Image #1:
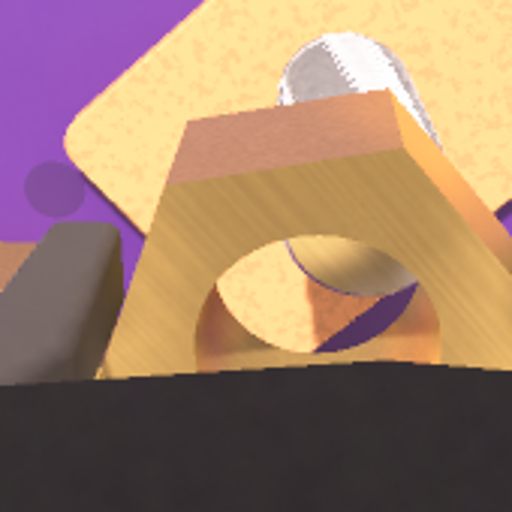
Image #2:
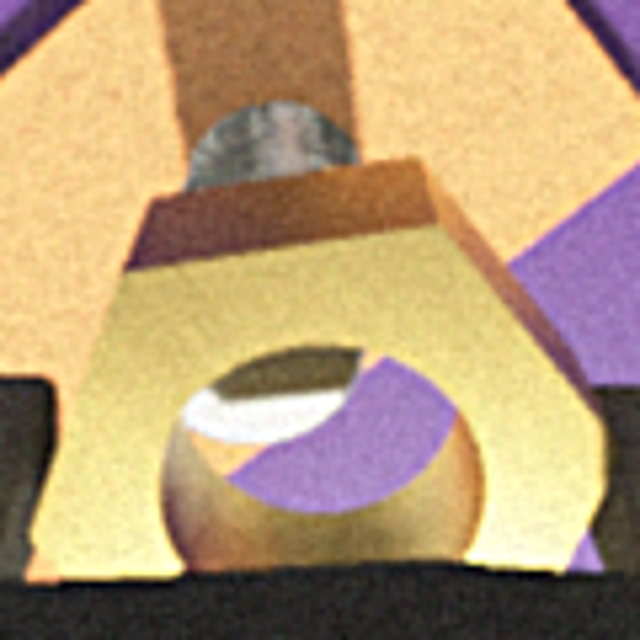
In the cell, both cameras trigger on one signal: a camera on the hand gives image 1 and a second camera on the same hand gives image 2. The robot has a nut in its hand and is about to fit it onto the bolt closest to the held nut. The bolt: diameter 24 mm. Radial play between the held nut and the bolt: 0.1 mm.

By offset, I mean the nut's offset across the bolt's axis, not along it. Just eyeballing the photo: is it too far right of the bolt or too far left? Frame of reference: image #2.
It's too far right.
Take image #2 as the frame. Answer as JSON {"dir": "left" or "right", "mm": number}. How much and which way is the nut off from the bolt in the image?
{"dir": "right", "mm": 7}
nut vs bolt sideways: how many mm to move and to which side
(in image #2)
7 mm, left
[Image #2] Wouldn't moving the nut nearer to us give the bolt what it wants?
No
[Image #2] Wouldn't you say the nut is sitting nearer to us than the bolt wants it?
Yes
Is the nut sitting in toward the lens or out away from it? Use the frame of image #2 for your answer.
in
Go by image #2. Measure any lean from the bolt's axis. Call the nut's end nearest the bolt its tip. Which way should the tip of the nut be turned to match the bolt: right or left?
Right
